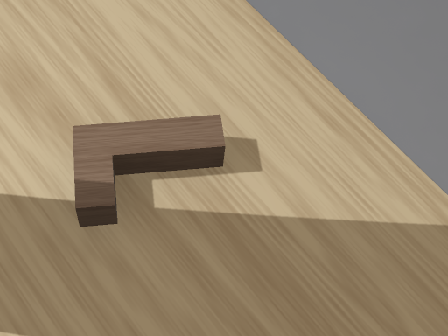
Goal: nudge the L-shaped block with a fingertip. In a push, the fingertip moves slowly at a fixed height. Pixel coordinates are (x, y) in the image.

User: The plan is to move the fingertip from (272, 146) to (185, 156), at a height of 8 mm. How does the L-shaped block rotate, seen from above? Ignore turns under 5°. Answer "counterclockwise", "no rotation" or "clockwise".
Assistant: no rotation
